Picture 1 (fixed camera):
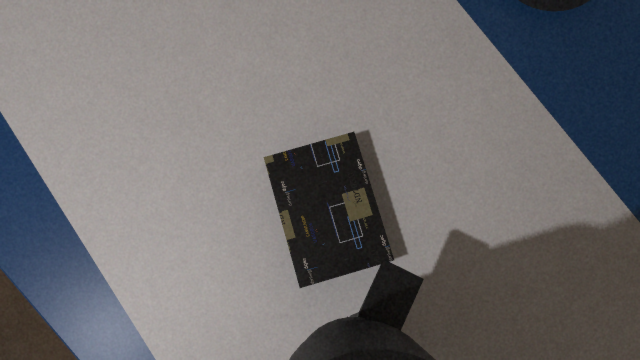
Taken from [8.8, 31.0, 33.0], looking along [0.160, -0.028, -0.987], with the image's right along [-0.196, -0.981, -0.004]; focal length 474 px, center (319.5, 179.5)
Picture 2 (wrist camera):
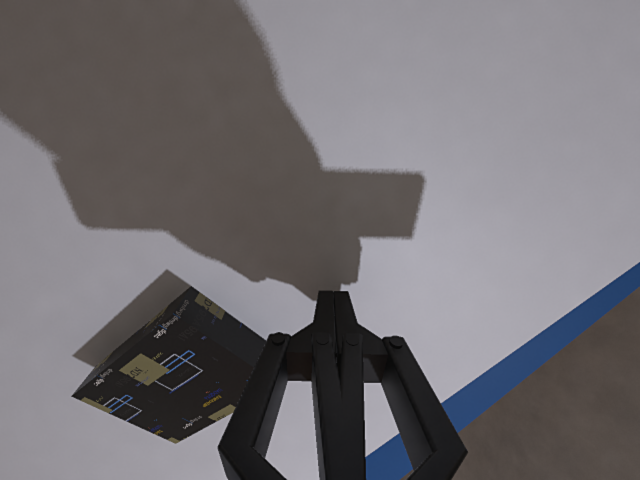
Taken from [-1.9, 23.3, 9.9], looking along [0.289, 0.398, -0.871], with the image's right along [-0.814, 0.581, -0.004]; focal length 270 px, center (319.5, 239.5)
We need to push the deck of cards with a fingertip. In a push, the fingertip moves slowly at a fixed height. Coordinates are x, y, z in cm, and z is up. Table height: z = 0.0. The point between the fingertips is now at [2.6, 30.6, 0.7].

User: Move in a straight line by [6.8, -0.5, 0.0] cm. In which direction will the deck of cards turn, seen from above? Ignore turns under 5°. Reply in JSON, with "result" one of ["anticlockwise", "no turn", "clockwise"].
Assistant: {"result": "no turn"}

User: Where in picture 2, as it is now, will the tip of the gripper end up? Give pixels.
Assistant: [220, 355]

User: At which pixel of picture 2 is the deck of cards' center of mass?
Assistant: [182, 374]

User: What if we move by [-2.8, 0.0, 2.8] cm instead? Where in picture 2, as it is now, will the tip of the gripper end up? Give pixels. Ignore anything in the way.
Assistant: [405, 326]

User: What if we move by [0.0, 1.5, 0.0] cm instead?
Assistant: [350, 323]

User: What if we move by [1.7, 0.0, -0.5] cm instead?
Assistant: [303, 312]
